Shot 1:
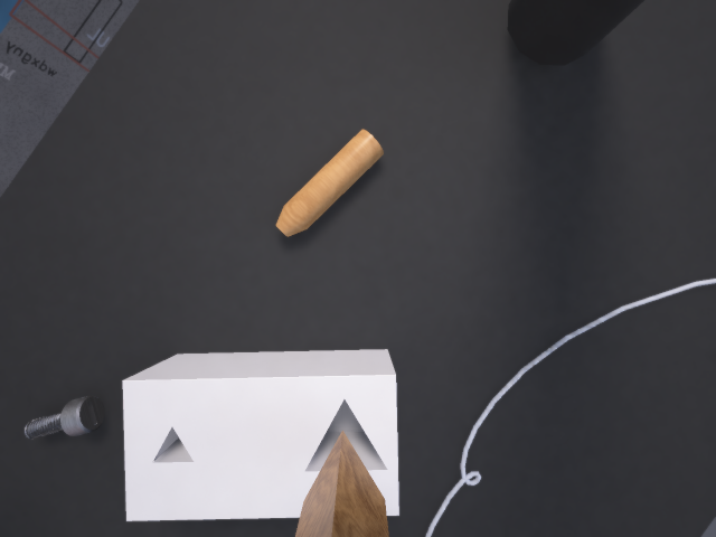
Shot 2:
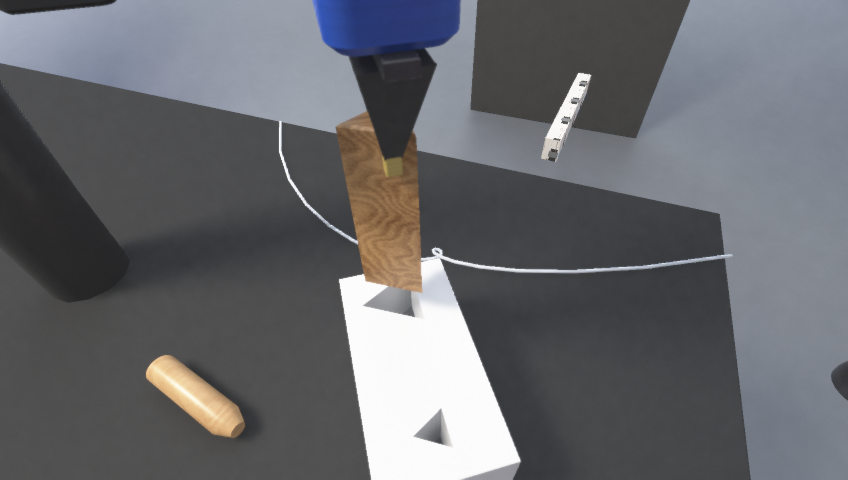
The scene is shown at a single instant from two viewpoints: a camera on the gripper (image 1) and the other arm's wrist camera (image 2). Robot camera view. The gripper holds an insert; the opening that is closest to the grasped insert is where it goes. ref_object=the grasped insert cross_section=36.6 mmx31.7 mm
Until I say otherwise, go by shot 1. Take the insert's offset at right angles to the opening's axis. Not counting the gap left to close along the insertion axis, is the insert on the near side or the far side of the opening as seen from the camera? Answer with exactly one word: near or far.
far
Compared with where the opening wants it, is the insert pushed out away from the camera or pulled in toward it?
Pushed out
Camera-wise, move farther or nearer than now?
Nearer
